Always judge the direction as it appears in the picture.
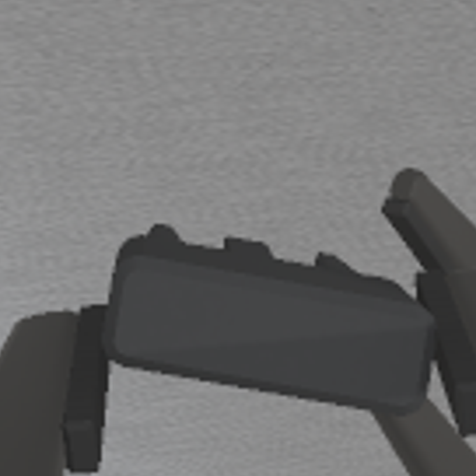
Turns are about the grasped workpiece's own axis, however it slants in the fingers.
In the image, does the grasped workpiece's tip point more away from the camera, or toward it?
Away

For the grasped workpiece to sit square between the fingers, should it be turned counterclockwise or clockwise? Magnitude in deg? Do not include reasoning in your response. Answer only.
Counterclockwise, 16 degrees
